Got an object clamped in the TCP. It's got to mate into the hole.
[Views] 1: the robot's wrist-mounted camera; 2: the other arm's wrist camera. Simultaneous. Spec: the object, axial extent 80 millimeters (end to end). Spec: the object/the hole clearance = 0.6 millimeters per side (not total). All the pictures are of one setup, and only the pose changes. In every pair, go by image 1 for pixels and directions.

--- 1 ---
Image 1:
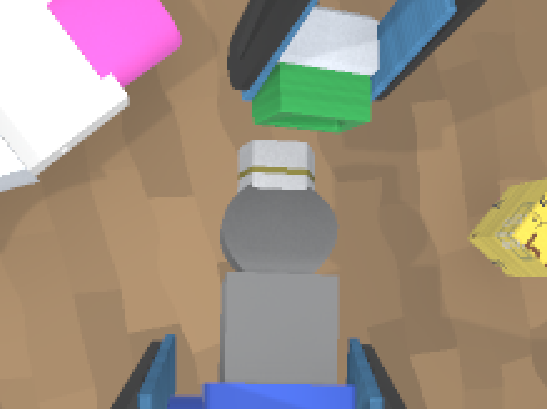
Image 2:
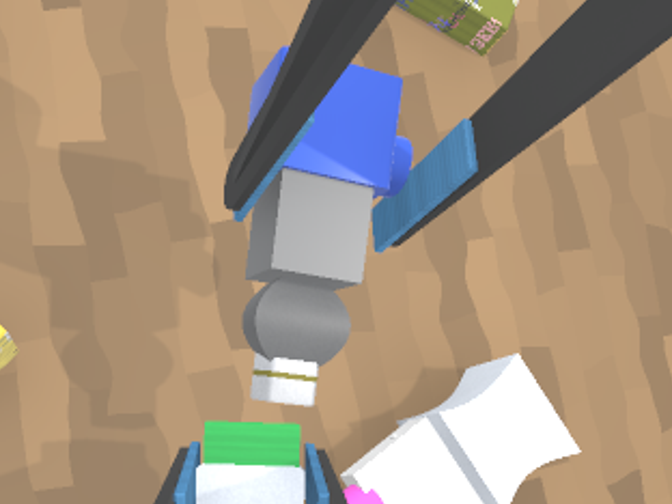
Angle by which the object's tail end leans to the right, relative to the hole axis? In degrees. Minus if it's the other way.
-2.2
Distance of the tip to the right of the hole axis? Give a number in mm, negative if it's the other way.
-8
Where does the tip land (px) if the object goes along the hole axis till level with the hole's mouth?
(278, 121)

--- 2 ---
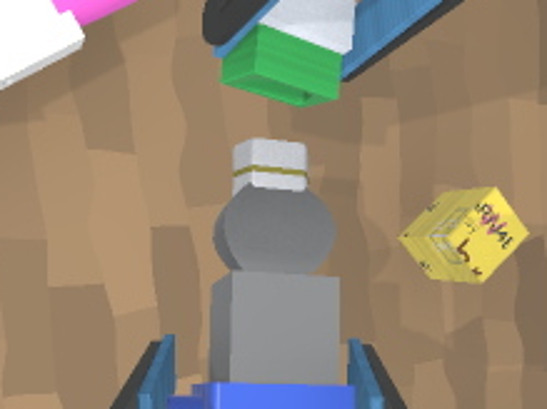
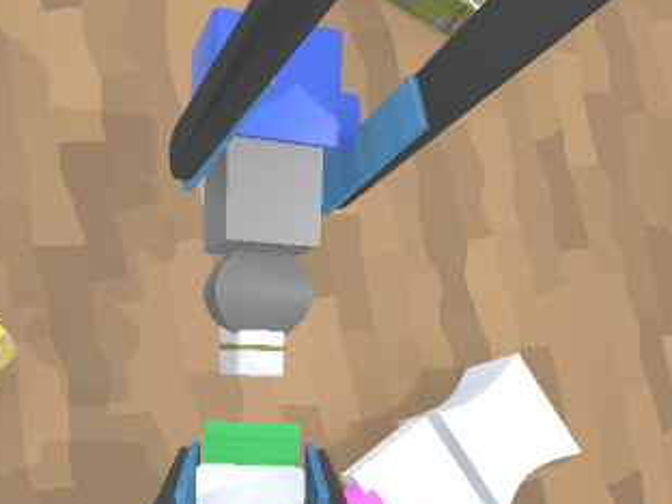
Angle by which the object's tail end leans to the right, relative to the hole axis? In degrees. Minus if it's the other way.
4.2
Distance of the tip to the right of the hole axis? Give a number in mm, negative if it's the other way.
0
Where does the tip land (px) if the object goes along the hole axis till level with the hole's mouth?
(280, 91)

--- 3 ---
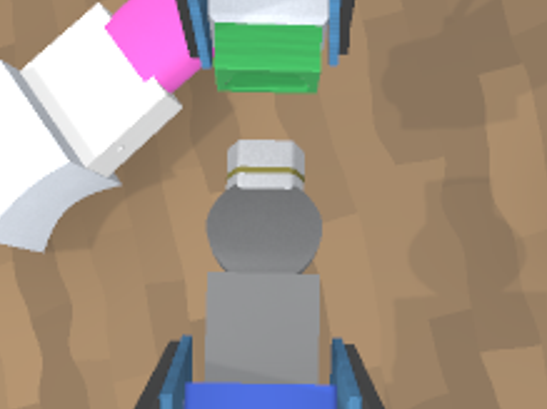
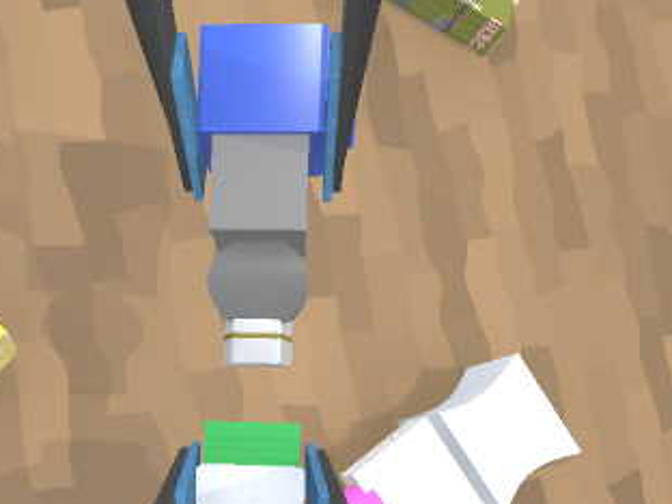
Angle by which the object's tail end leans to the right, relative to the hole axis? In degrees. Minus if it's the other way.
0.0
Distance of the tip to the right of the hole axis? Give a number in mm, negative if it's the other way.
0
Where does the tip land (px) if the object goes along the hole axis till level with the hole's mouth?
(267, 81)
